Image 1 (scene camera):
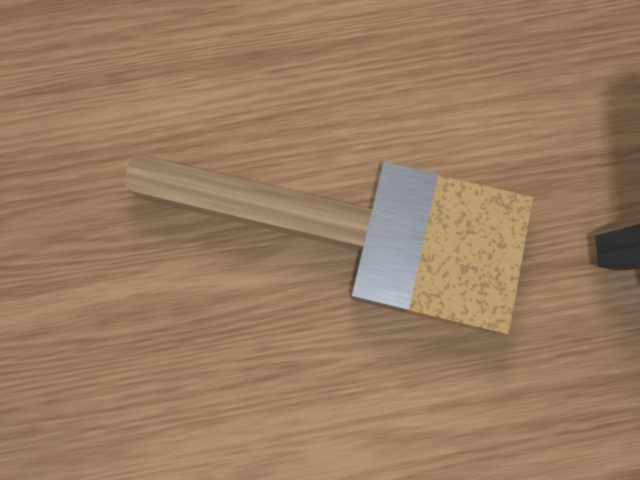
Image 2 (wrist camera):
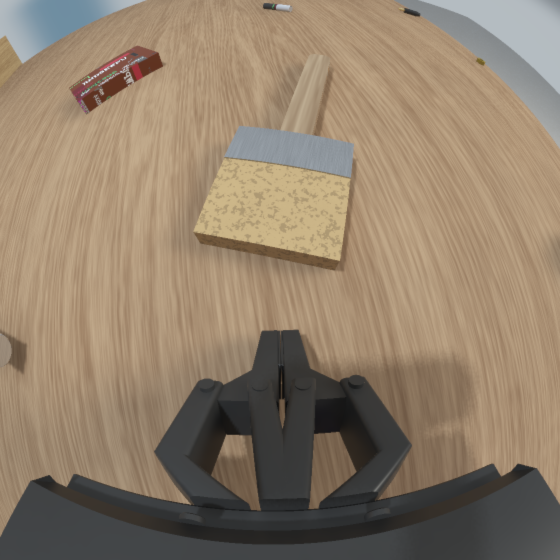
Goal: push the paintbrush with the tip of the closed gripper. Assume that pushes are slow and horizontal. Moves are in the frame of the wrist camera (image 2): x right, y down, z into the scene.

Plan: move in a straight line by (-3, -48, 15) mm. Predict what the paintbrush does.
It slides along with almost no turn.
